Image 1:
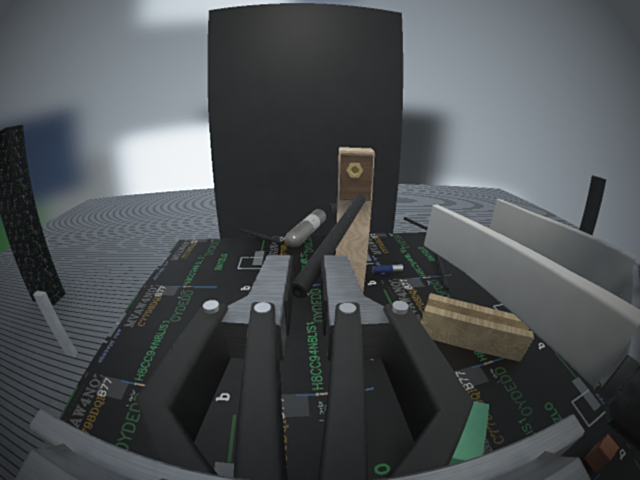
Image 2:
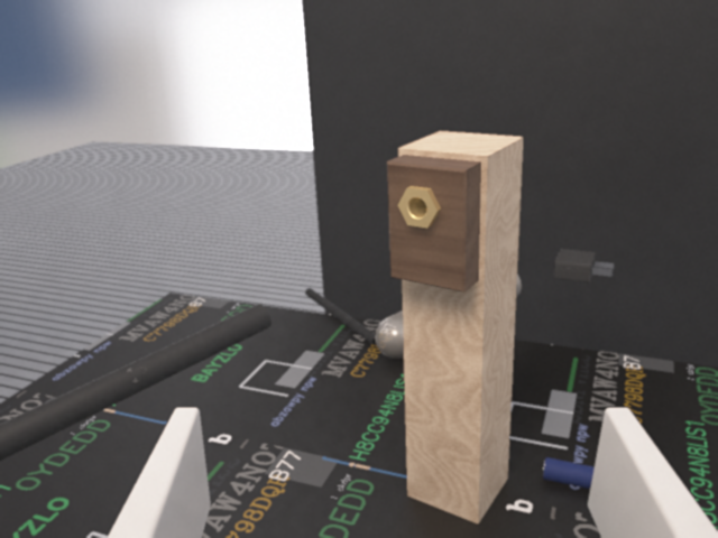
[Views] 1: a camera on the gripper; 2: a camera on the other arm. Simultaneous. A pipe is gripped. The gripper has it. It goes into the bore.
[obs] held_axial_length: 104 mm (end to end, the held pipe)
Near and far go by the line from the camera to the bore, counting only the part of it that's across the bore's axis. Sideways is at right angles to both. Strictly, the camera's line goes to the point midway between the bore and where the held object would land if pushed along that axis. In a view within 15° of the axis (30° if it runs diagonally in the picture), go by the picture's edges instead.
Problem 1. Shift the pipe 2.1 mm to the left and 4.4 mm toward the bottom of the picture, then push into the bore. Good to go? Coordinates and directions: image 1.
Not yet. That move goes the wrong way. Tilt the pipe's tail end 15° to the right and 4° toward the top of the picture, pivoting on its tip. Shift the pipe 2.1 mm to the left and 4.4 mm toward the top of the picture. Then push it straight in.
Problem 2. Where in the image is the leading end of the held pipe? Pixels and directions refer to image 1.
(360, 199)
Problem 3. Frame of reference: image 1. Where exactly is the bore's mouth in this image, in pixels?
(354, 170)
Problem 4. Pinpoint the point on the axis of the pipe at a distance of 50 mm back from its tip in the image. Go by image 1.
(340, 229)
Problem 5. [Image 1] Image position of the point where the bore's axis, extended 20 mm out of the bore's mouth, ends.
(355, 174)
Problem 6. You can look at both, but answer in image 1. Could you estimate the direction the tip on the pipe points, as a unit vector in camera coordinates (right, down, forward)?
[0.37, -0.43, 0.82]
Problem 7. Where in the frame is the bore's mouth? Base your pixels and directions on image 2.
(417, 208)
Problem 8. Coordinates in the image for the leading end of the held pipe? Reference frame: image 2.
(263, 316)
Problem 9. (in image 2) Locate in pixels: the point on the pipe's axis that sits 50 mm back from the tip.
(80, 403)
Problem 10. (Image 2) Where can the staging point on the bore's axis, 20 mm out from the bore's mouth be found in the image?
(389, 223)
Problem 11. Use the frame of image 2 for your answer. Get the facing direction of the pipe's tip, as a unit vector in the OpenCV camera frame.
[0.74, -0.35, 0.58]
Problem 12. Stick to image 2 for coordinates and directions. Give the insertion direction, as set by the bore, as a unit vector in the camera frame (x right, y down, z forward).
[0.55, -0.34, 0.76]
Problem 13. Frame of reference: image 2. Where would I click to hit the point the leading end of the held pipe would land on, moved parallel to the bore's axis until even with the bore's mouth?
(422, 220)
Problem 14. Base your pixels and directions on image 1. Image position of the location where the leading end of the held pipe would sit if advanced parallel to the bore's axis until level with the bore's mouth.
(356, 174)
